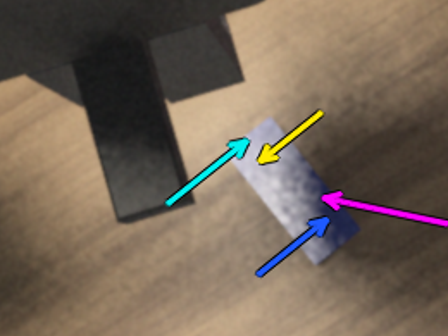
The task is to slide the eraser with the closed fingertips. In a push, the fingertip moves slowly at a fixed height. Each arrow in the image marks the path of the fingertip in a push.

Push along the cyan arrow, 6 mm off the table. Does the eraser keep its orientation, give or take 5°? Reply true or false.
false
